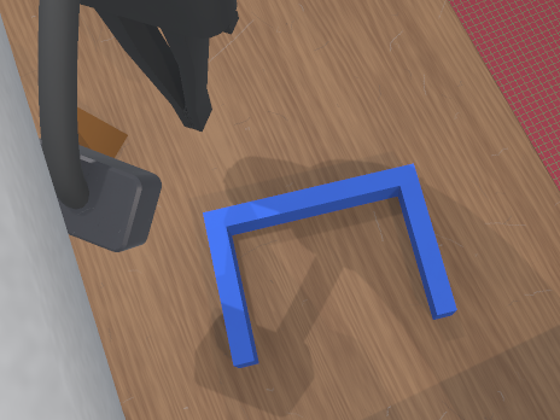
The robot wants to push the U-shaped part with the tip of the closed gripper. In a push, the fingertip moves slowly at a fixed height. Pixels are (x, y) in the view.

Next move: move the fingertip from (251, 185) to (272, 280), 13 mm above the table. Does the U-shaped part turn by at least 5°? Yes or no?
Yes
